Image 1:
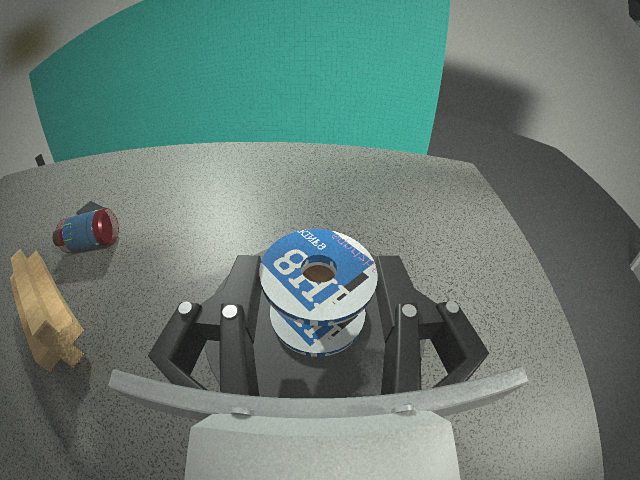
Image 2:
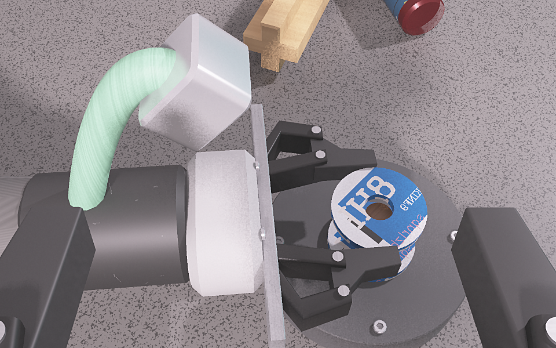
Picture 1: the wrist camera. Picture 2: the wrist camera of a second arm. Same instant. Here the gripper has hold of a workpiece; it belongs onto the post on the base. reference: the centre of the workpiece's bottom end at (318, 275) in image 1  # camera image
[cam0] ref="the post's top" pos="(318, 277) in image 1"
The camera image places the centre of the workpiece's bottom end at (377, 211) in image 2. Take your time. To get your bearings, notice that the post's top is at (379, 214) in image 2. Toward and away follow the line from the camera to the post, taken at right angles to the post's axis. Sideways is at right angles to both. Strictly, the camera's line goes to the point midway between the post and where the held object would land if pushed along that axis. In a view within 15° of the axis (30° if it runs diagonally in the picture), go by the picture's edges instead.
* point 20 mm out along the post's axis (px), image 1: (319, 238)
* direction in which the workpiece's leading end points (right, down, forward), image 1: [-0.06, 0.73, 0.68]
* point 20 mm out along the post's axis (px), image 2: (386, 189)
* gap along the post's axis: 2.5 mm
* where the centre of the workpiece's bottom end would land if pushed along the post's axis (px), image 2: (376, 214)
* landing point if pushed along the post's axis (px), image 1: (318, 279)
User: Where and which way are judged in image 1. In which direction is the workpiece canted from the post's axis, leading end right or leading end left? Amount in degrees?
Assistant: left, 2.5°
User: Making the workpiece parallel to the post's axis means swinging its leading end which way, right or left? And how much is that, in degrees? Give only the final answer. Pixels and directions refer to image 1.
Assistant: right, 2.5°
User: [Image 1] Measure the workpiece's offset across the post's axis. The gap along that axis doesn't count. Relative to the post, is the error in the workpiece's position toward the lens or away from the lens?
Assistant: Toward the lens
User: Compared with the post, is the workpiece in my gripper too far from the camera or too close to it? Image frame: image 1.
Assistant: It's too close to the camera.
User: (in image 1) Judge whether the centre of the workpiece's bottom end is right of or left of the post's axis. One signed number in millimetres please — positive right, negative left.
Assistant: 0.0
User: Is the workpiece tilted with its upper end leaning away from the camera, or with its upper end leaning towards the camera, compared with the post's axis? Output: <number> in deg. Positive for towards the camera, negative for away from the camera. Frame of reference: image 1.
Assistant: 1.2
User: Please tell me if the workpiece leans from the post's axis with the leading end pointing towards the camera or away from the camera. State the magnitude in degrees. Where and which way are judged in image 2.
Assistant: away, 2.8°
